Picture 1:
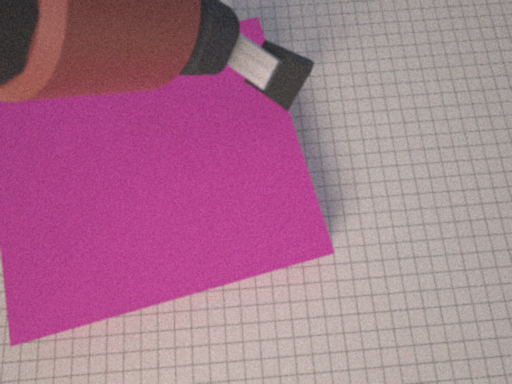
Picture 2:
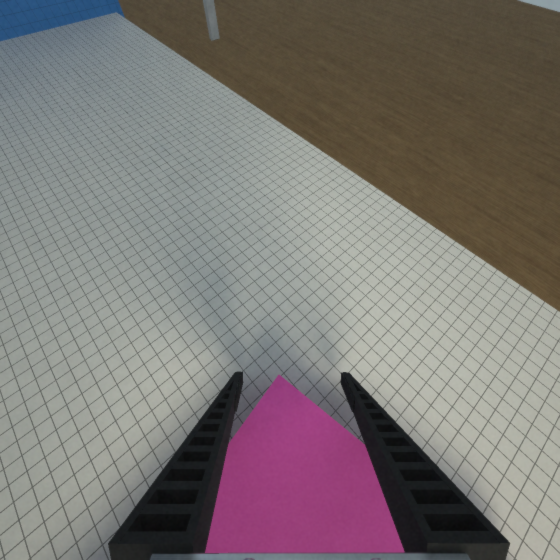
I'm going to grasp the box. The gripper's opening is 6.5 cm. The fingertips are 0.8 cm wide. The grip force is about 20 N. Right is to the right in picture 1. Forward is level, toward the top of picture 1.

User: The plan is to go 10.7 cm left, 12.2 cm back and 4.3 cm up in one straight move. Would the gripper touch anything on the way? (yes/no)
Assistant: yes
